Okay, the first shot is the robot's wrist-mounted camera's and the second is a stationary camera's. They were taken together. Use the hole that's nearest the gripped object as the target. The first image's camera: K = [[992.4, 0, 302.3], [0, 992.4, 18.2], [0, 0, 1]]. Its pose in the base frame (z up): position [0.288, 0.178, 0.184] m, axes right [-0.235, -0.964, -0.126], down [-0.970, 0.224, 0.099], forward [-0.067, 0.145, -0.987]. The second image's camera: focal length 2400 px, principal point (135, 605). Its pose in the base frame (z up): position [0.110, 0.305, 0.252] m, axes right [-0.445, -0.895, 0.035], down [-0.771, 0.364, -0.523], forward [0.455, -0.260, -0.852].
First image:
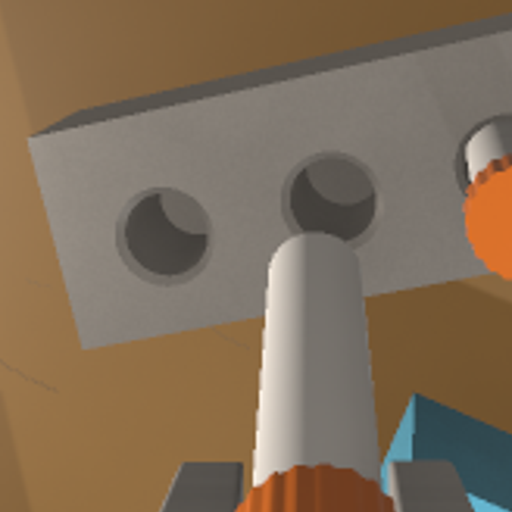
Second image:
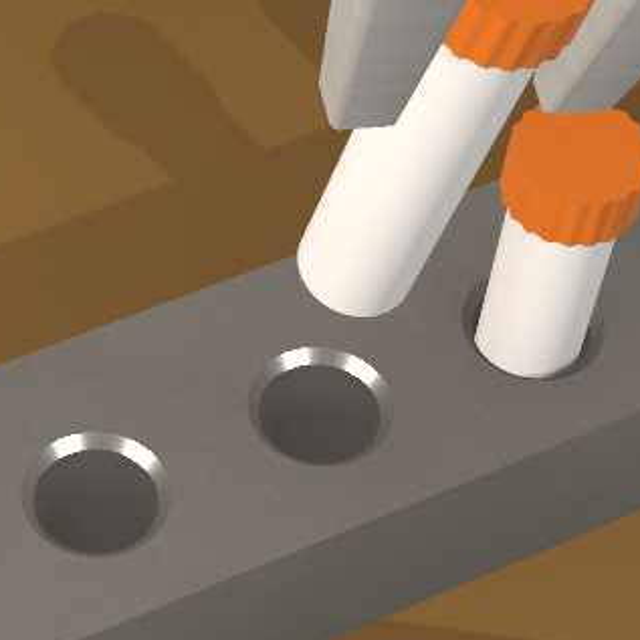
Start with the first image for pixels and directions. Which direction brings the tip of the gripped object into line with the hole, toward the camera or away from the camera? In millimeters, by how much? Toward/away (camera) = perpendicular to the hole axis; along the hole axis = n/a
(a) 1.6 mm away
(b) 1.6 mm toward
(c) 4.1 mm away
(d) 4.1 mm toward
b

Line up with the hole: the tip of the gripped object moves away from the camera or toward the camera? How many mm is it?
Toward, 1.6 mm

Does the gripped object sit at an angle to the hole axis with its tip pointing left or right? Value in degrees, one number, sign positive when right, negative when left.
-9

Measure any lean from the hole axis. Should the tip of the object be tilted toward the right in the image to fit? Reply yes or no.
yes

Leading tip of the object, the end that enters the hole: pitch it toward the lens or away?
Away

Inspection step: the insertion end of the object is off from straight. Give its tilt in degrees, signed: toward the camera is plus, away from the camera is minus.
7°
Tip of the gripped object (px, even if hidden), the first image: (315, 270)
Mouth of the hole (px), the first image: (332, 202)
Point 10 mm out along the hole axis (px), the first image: (325, 221)
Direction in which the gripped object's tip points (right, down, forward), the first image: [0.01, -0.27, 0.96]
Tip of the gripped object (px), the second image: (352, 269)
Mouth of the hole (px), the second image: (320, 406)
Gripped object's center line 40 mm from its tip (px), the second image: (468, 47)
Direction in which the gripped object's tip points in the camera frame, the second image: [-0.19, 0.39, 0.90]
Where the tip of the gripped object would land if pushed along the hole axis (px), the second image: (326, 417)
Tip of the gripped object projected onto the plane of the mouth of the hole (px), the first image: (333, 213)

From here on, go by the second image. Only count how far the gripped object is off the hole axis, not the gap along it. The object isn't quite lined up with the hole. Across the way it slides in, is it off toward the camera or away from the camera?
toward

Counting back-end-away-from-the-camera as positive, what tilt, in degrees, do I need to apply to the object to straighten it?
7 degrees

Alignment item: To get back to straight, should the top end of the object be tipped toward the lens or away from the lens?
The top end should be tipped 7° away from the lens.
